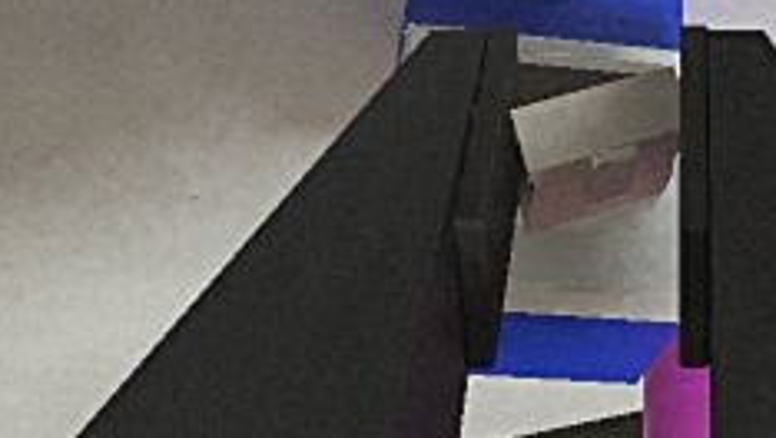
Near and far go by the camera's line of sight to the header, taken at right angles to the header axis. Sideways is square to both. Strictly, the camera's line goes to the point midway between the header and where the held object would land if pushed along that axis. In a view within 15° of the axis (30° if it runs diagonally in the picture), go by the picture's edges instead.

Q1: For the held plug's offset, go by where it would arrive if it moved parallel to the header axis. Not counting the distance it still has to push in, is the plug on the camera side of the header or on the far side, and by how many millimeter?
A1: On the camera side, 8.5 mm.
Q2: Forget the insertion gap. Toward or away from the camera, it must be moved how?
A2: Away from the camera
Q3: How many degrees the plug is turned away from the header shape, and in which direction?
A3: 19° counterclockwise
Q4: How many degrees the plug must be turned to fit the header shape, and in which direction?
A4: 19° clockwise
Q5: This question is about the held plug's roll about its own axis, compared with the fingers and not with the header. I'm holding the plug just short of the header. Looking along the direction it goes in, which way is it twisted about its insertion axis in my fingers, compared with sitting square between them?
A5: Counterclockwise
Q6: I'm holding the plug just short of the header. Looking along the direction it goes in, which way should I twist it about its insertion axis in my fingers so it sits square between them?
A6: Clockwise
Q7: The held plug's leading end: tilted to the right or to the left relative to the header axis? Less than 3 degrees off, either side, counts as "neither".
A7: right
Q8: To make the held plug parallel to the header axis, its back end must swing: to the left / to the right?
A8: right
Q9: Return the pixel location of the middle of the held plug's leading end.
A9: (588, 187)
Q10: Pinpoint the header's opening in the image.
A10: (586, 95)
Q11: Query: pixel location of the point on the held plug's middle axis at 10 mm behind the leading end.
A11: (598, 140)
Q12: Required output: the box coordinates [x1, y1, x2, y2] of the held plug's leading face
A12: [511, 142, 664, 236]
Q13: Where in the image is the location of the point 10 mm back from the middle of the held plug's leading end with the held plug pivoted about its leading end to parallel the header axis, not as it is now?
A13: (609, 145)
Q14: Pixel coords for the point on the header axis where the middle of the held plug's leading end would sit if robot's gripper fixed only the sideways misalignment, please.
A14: (589, 88)
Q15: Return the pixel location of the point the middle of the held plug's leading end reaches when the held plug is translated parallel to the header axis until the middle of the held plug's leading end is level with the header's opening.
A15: (585, 194)
